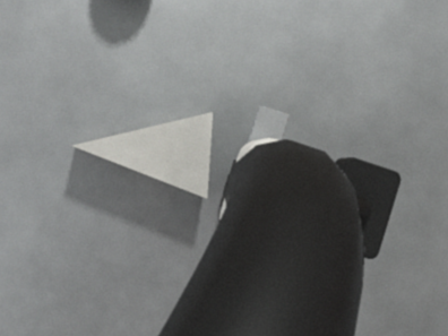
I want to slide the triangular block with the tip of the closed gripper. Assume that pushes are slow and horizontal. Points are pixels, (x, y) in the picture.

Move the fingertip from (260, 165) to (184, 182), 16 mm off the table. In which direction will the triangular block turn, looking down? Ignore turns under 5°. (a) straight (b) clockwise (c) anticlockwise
b
